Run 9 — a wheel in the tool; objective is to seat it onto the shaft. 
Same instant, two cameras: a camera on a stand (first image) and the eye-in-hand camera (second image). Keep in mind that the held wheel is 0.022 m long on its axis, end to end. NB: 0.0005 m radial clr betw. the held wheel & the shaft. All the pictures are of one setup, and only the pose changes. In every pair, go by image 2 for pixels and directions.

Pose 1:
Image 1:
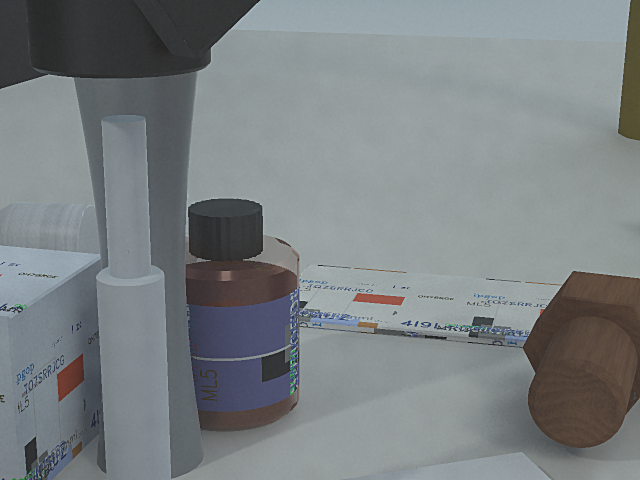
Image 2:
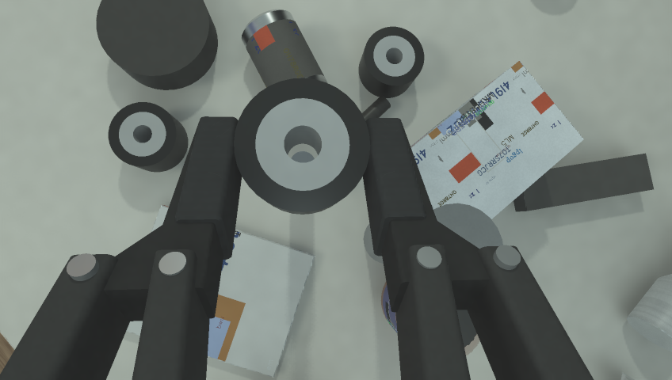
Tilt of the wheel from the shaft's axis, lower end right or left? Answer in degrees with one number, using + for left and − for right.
0
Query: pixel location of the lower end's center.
[302, 158]
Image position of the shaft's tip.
[302, 163]
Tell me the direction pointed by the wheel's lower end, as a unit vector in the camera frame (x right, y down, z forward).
[-0.08, 0.09, 0.99]

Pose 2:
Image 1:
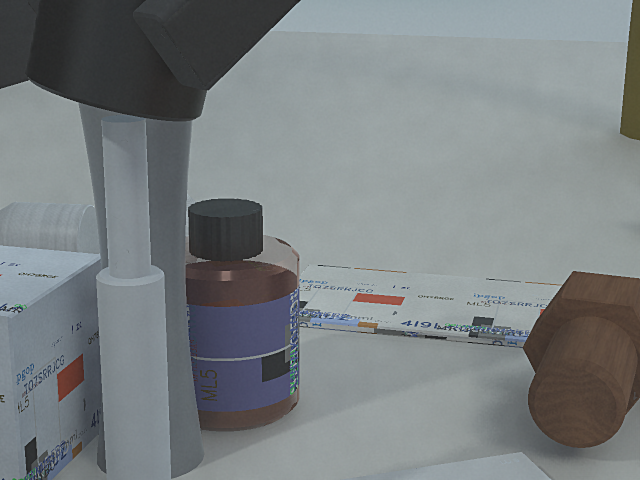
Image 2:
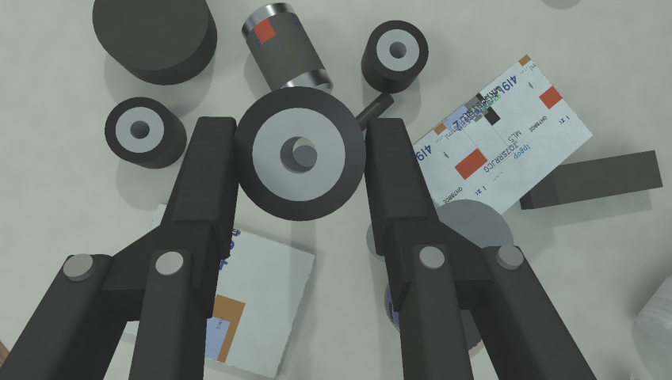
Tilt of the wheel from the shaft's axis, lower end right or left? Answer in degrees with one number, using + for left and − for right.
-7
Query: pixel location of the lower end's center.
[308, 151]
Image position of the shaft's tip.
[305, 158]
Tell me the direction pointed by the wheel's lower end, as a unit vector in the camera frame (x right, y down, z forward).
[0.04, -0.14, 0.99]

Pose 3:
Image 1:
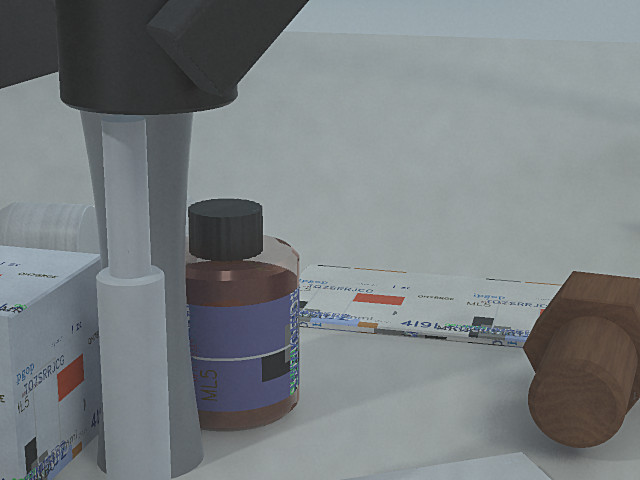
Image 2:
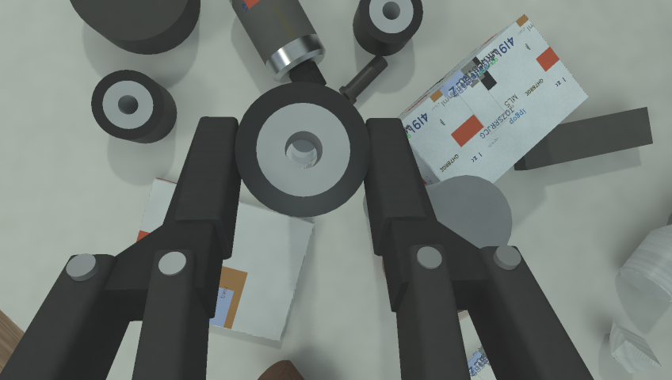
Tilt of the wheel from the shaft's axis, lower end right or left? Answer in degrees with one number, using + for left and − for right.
0
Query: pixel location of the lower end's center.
[301, 155]
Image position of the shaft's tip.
[304, 139]
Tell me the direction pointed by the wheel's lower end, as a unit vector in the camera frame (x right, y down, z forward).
[-0.11, -0.03, 0.99]

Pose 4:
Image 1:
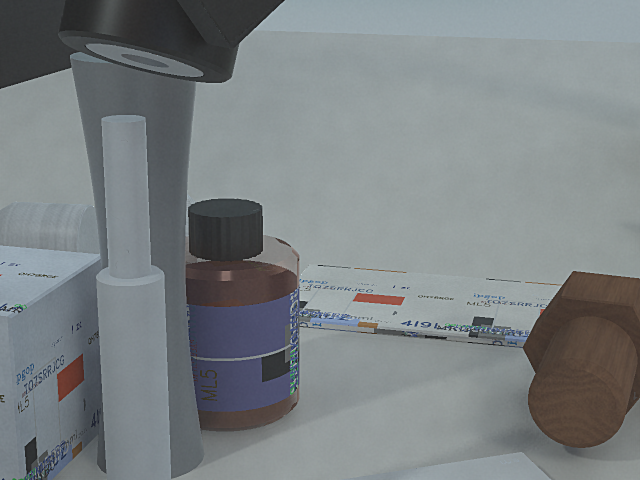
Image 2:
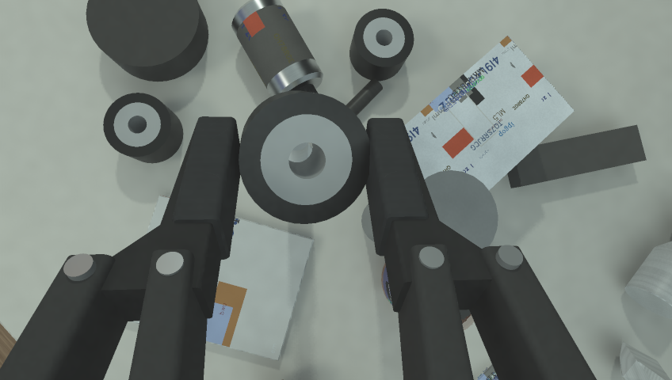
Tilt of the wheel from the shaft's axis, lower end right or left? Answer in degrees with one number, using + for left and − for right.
7
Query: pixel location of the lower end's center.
[297, 147]
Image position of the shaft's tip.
[296, 138]
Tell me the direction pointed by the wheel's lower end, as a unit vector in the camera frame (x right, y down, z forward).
[-0.21, -0.26, 0.94]
